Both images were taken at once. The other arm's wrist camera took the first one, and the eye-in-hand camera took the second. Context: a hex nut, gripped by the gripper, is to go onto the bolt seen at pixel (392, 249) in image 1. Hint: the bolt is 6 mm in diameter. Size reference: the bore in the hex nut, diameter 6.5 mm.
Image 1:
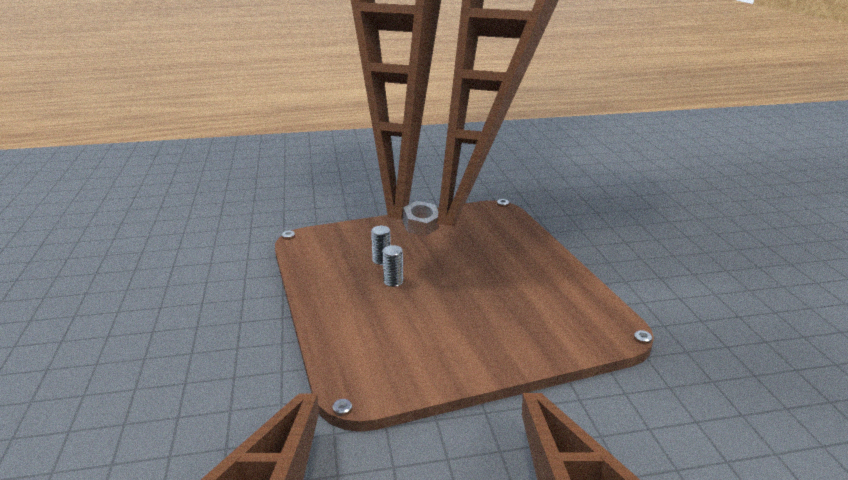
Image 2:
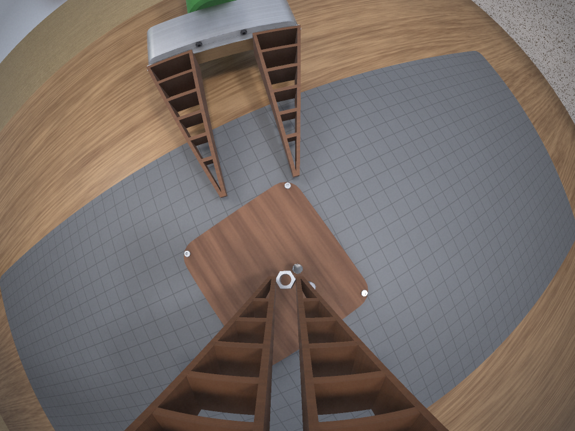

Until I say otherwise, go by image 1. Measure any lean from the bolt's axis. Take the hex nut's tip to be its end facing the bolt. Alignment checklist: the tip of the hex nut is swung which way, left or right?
left

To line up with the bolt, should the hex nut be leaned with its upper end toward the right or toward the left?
Its upper end should be leaned toward the left.

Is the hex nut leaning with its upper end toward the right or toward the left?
Its upper end is leaning toward the right.

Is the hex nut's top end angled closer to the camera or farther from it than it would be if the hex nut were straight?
It's angled closer to the camera.

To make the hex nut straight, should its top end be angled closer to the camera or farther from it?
It should be angled farther from the camera.

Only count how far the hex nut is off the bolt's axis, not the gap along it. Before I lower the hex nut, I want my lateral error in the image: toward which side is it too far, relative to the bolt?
The right.

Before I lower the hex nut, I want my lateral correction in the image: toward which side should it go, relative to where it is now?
The left.

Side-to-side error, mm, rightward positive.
8.3 mm

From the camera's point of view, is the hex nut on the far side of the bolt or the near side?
The far side
